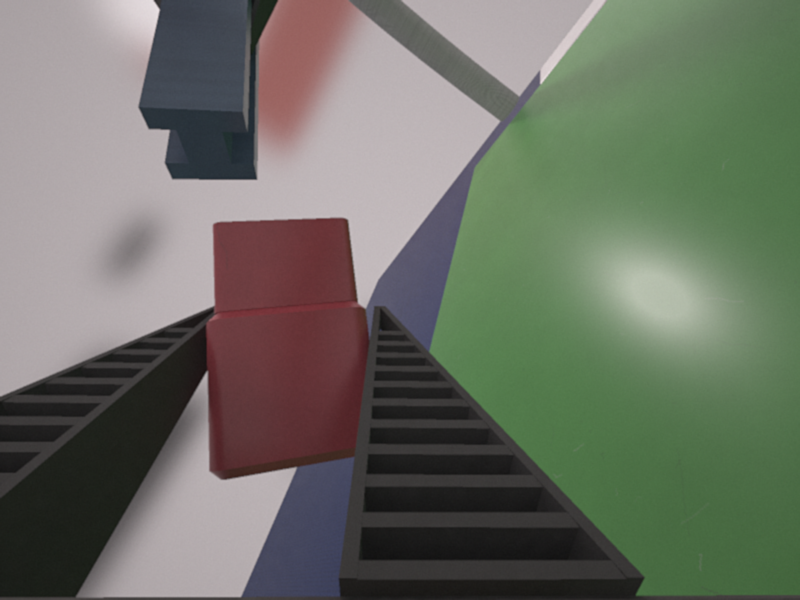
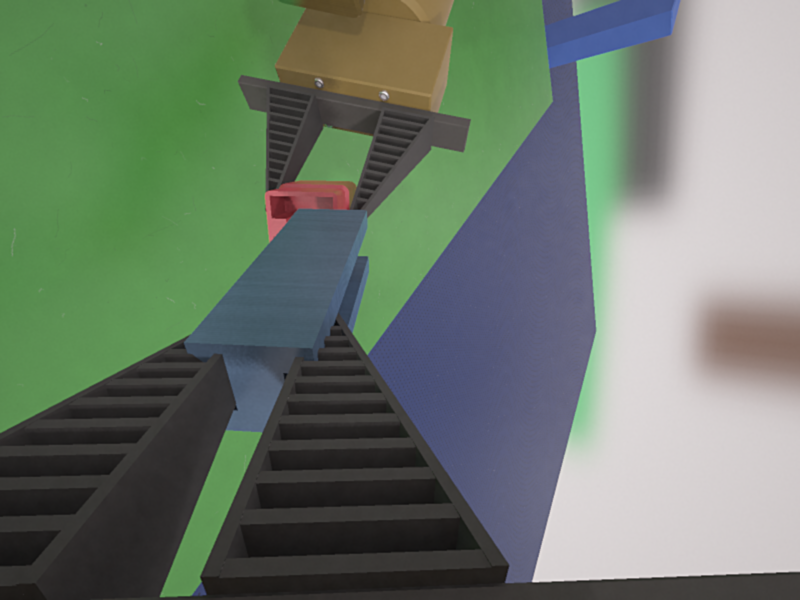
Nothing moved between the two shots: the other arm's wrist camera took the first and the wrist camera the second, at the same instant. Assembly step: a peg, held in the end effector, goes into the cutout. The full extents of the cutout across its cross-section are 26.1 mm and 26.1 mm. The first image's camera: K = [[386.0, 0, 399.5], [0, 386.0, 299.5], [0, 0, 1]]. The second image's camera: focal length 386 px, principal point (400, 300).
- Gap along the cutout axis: 29 mm
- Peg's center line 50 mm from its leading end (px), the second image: (293, 324)
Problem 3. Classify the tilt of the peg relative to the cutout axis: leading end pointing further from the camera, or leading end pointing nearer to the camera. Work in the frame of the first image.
Nearer
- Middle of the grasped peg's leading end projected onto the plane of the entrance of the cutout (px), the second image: (348, 227)
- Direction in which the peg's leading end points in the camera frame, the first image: [0.15, 0.88, -0.44]
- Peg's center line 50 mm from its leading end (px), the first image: (215, 37)
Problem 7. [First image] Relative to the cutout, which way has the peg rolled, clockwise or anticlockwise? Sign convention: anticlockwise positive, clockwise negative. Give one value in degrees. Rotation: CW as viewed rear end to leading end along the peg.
0.0
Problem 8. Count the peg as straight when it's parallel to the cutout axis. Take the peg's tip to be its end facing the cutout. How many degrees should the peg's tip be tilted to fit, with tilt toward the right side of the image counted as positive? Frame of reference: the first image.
3.2°
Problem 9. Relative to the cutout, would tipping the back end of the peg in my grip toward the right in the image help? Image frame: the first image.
No
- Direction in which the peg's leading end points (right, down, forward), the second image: [0.06, -0.53, 0.85]
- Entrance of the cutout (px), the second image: (303, 228)
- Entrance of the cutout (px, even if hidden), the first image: (287, 246)
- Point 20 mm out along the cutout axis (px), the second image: (289, 237)
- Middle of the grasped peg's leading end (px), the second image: (335, 241)
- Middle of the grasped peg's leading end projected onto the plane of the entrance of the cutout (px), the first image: (207, 249)
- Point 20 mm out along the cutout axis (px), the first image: (282, 178)
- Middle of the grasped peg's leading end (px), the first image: (205, 148)
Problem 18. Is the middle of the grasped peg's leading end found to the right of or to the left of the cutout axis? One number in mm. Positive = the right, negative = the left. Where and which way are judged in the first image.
-19
